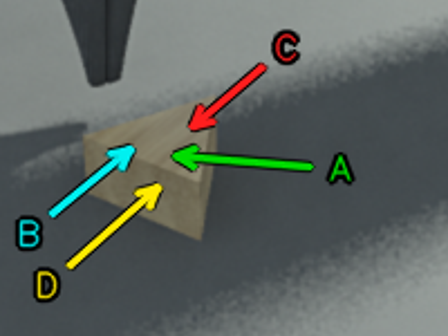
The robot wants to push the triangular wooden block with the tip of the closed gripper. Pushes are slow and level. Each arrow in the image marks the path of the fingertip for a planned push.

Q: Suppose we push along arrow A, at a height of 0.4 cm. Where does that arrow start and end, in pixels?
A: From [309, 166] to [176, 156]

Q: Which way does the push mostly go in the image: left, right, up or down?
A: left

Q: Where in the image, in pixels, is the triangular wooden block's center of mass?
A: [167, 164]

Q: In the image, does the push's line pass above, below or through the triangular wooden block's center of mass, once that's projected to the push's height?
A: Above it

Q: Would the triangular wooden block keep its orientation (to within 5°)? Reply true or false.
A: false
